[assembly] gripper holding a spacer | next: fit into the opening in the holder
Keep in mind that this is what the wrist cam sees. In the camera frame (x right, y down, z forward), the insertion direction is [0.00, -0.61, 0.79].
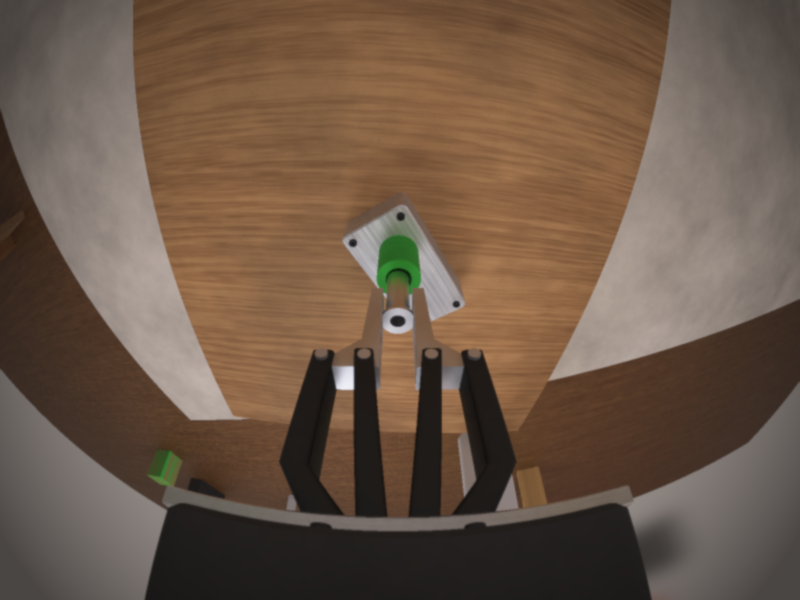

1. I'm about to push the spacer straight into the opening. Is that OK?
Yes. It's lined up and straight, so guide it straight in.
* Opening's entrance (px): [398, 279]
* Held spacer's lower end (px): [397, 279]
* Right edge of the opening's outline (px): [411, 279]
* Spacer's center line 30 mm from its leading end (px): [397, 319]
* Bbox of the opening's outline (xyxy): [385, 268, 411, 289]
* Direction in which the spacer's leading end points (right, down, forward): [0.00, -0.61, 0.79]
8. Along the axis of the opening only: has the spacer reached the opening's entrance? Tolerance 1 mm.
Yes
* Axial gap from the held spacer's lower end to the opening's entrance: 0.2 mm
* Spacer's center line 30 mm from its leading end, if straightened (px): [397, 319]
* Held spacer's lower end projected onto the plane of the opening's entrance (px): [397, 279]
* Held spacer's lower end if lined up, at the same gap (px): [398, 279]
